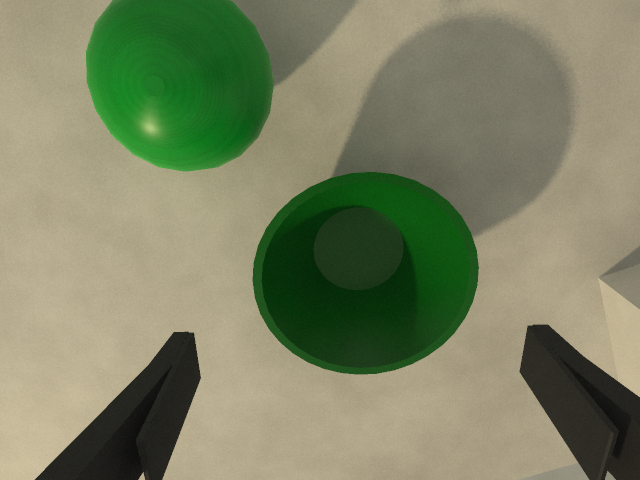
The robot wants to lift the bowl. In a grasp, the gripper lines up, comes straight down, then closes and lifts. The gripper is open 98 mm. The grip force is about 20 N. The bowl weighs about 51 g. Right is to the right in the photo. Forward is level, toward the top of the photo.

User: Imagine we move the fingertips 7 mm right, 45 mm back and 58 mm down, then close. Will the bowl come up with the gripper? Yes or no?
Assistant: No
